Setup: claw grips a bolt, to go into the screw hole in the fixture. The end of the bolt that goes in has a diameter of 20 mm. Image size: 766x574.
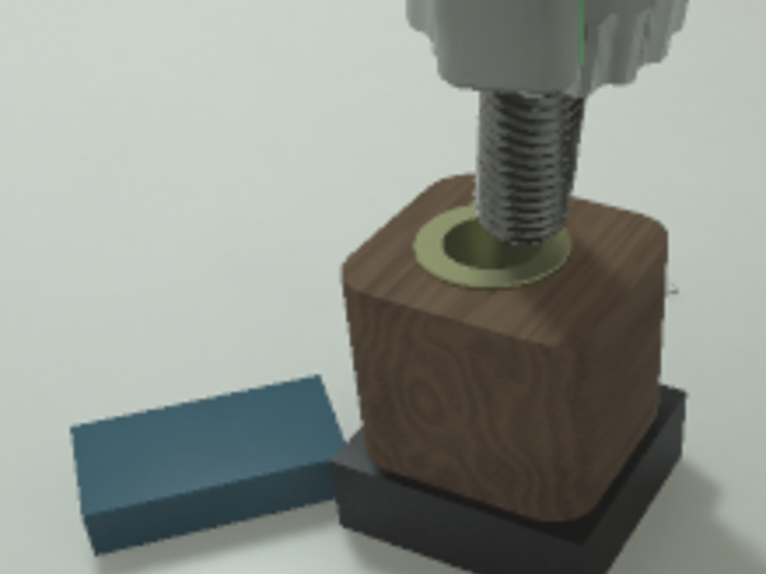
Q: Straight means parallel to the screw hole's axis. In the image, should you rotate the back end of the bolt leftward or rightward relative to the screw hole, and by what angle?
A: Leftward, 4°
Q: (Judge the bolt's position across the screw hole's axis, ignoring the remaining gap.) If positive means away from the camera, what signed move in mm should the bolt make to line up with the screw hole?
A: -4.5 mm
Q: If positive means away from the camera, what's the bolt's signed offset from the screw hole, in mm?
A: +4.5 mm
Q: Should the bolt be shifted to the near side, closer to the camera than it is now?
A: Yes
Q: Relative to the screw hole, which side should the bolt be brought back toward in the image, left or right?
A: Left
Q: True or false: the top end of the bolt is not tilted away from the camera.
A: True
